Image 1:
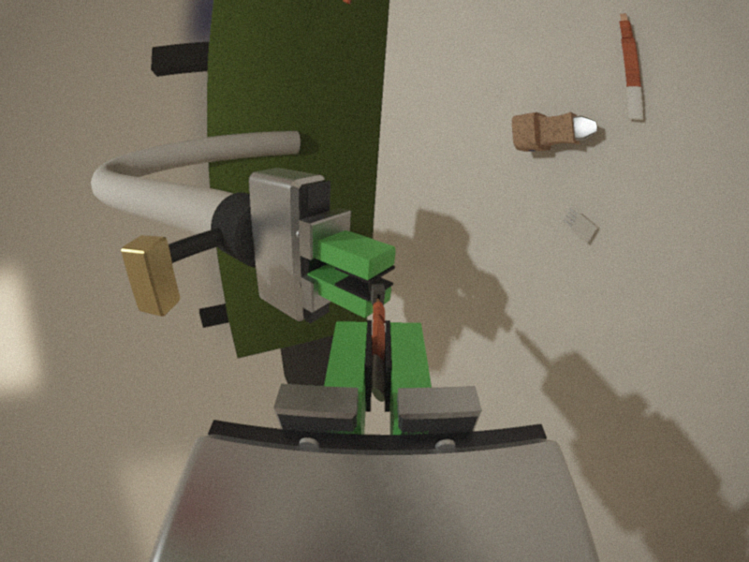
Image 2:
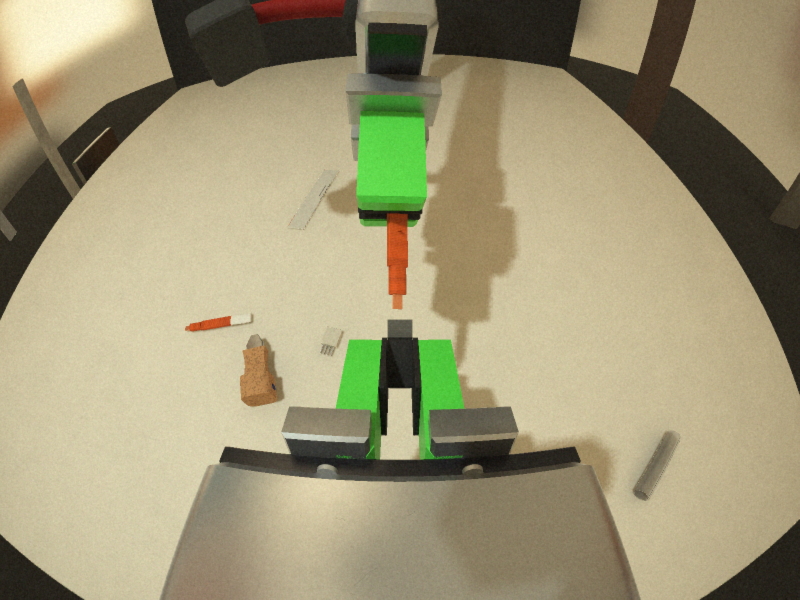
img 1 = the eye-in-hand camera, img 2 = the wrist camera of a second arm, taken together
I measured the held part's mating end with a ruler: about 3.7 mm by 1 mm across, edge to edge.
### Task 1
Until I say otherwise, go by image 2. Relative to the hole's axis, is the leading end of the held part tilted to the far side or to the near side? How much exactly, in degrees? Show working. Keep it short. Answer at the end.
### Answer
Leading end at (397, 309)
30 mm back along its center line: (397, 228)
If it were straight, that would be at (397, 232)
The difference has a component of 4.6 px to the near side
At about 1.1 px/mm, that's 4.6 / 1.1 = 4.2 mm
Its back end leans asin(4.2 / 30) = 8° that way, so its leading end points to the far side
Answer: 8° to the far side
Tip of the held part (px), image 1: (379, 301)
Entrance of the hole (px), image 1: (378, 298)
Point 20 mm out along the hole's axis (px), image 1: (384, 322)
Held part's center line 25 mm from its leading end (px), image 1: (378, 333)
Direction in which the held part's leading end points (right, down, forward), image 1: [0.02, -0.49, 0.87]
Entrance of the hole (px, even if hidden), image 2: (400, 321)
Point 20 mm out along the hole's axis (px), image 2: (400, 268)
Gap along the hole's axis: 4.3 mm
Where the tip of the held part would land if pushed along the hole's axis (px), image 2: (397, 320)
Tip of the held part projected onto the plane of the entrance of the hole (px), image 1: (378, 296)
